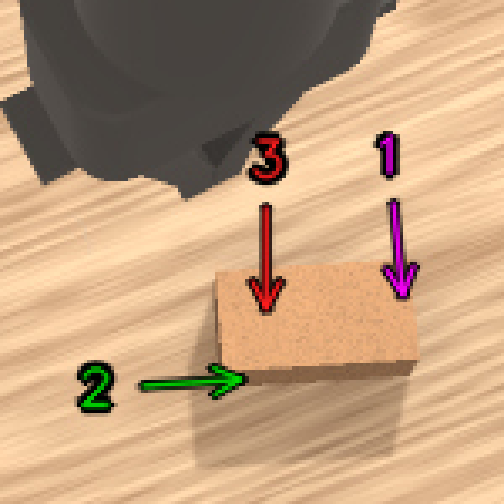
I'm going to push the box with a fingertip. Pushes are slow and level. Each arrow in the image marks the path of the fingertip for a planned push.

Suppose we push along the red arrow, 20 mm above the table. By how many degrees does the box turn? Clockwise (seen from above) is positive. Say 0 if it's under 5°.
-34
